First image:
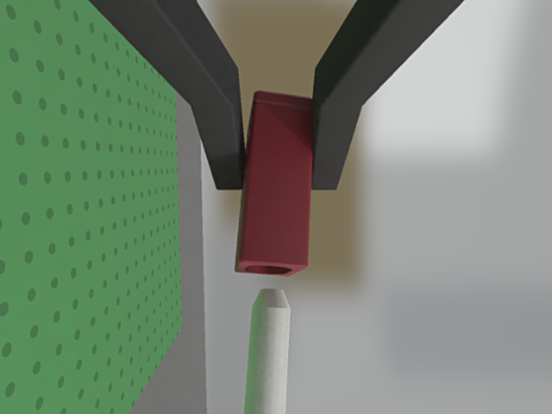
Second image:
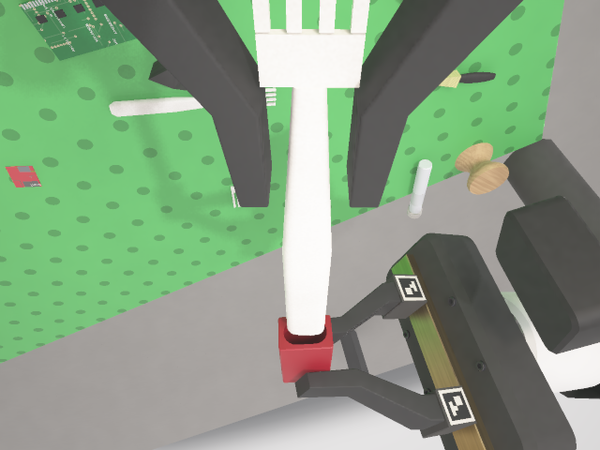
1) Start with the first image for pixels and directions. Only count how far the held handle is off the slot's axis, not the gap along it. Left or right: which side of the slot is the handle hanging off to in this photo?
right
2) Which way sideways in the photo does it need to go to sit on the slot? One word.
left
